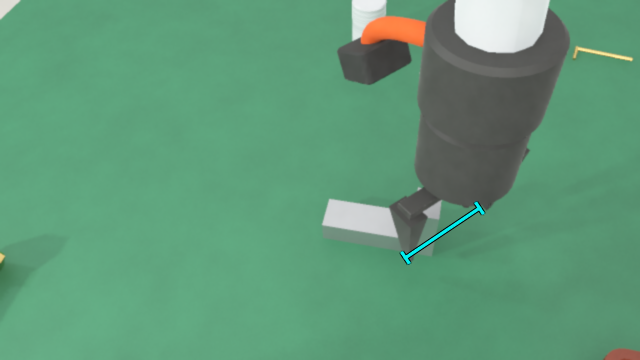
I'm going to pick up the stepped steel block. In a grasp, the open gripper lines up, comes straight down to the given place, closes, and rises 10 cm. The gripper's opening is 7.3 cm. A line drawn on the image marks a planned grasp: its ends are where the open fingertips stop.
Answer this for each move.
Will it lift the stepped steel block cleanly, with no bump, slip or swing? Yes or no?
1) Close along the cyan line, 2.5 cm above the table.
No
